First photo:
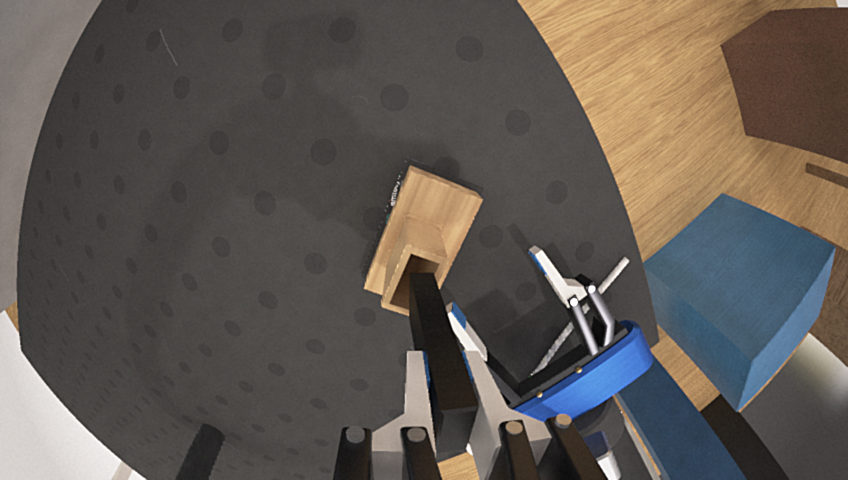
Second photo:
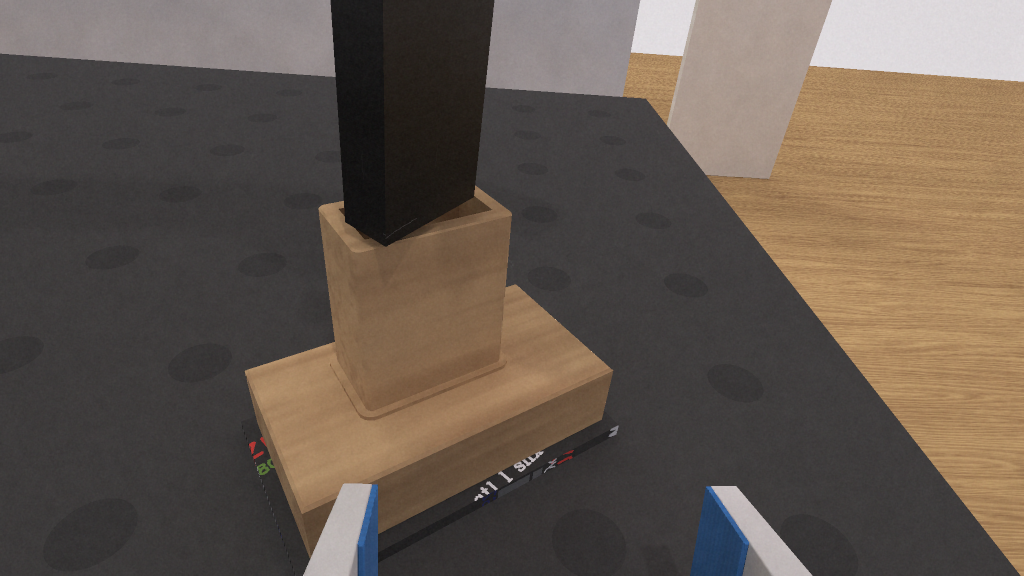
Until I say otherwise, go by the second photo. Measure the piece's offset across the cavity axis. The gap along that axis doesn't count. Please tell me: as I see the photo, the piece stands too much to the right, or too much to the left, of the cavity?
Too much to the left

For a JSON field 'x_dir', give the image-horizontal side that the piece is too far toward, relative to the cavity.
left

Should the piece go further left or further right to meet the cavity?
right

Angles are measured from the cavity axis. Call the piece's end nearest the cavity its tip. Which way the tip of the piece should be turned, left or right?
It should be turned to the right.

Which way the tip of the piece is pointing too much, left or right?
It points too much to the left.

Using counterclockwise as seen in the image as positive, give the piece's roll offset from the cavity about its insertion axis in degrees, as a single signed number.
20.3

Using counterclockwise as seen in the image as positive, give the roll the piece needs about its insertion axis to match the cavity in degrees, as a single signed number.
-20.3

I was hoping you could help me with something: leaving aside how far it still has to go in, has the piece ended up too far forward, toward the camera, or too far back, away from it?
forward

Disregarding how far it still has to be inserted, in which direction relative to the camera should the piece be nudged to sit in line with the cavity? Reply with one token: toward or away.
away

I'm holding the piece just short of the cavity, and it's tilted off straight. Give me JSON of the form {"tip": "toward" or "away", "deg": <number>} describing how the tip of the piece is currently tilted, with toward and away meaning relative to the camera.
{"tip": "away", "deg": 6.3}

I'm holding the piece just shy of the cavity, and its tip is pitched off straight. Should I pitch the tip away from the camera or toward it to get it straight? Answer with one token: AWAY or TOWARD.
TOWARD

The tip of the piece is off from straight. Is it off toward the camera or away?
away

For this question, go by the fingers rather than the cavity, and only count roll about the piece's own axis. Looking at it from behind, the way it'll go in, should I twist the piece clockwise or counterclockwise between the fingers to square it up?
clockwise

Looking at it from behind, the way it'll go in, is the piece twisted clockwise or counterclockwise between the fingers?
counterclockwise
